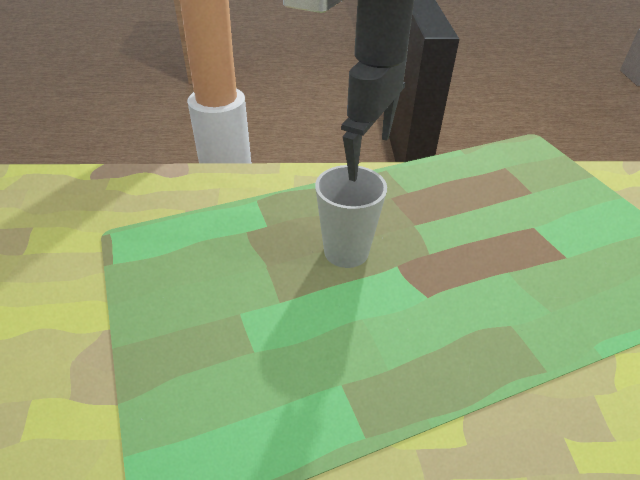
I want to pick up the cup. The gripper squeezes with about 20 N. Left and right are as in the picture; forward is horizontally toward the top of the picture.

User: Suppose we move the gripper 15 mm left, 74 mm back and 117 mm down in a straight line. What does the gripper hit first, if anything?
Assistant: The cup
